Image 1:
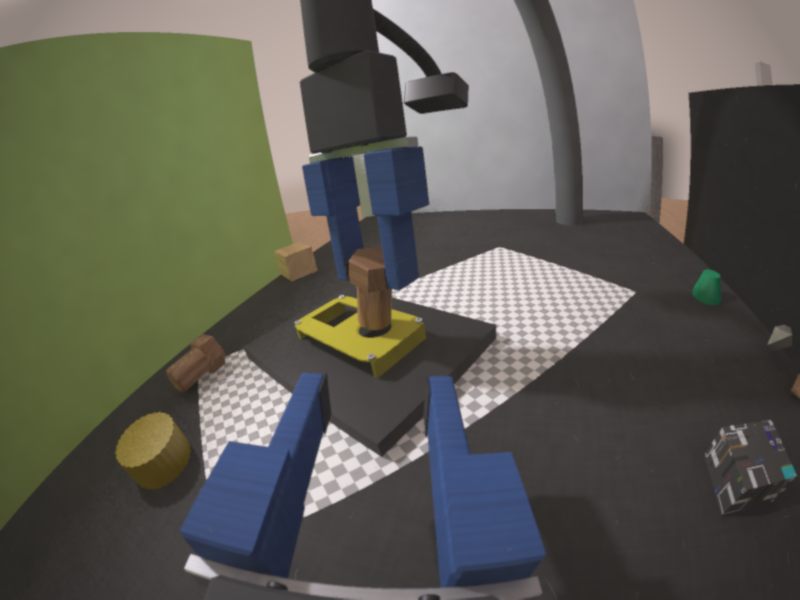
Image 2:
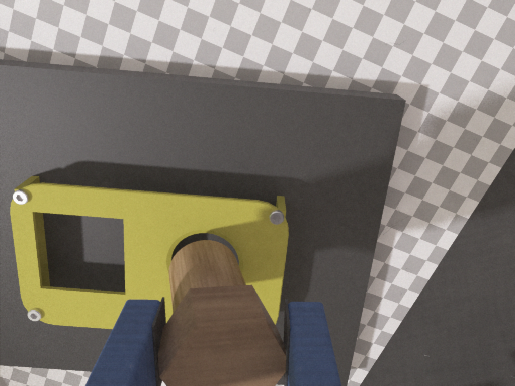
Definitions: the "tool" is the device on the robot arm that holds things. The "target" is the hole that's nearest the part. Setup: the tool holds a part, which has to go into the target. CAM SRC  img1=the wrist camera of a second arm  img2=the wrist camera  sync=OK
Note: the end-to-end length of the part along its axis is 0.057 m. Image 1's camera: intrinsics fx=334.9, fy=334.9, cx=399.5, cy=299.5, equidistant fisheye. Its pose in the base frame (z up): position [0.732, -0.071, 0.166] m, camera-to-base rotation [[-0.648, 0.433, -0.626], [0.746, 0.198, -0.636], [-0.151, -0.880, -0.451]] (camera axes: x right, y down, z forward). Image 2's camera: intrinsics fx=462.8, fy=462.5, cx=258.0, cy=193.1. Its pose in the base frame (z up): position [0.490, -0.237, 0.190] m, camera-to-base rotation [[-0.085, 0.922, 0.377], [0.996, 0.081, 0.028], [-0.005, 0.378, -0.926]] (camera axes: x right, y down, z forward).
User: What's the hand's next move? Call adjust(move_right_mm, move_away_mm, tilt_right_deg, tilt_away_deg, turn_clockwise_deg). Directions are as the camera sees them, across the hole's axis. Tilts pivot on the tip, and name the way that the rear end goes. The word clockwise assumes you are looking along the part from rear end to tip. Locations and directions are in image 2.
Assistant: adjust(0.4, 1.2, -13, 4, 0)
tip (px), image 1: (374, 321)
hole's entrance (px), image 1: (374, 327)
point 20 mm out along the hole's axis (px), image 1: (369, 305)
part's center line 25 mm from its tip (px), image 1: (374, 294)
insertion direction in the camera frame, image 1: [0.15, 0.88, 0.45]
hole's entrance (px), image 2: (204, 264)
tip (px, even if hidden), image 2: (203, 268)
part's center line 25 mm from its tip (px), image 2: (212, 305)
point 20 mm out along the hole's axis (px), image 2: (198, 293)
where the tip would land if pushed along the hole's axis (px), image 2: (204, 261)
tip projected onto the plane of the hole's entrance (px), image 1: (375, 326)
